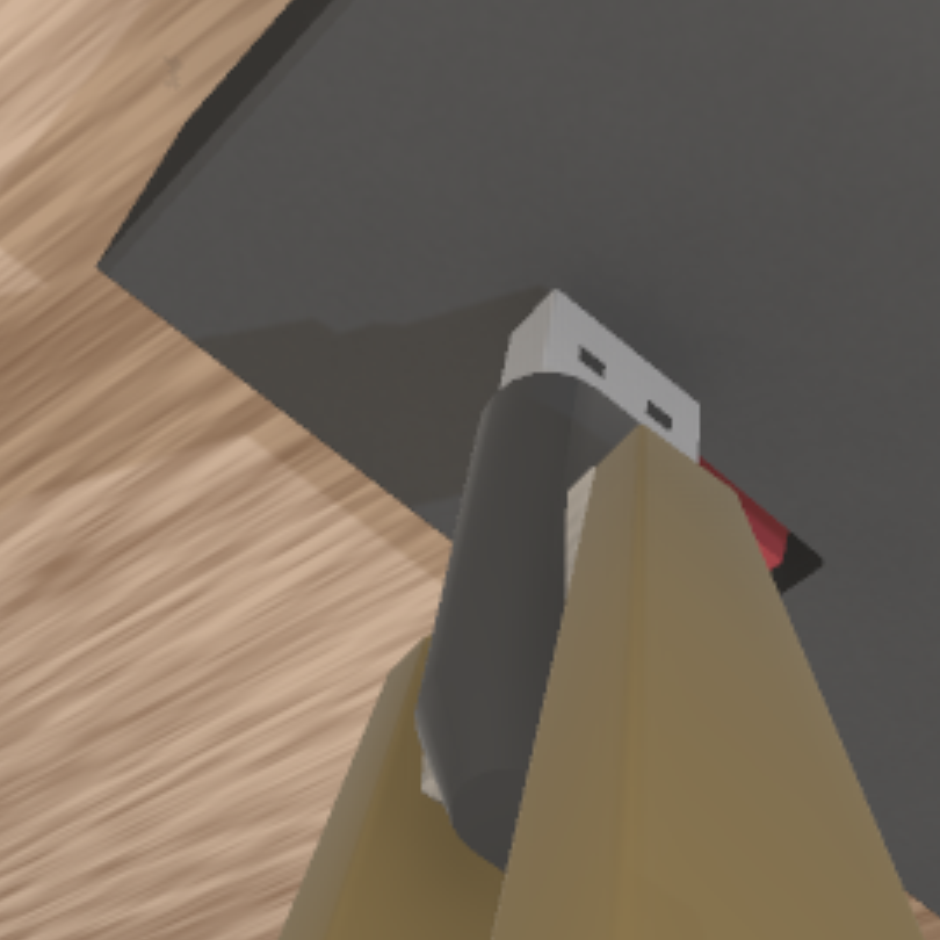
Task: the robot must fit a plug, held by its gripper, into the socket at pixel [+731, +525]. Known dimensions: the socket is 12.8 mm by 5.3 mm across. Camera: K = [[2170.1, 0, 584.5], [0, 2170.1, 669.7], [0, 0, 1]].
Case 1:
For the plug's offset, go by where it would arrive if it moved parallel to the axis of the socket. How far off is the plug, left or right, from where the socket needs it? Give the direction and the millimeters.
10.3 mm left
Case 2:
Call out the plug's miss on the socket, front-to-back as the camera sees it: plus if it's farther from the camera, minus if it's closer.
-11.0 mm
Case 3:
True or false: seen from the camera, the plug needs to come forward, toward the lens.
False
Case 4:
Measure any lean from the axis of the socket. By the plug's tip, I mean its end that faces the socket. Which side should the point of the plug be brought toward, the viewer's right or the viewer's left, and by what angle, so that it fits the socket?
The viewer's right, 5°
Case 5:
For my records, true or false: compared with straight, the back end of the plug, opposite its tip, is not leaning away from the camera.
True
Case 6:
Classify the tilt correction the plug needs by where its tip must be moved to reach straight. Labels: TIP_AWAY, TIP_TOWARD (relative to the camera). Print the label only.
TIP_TOWARD
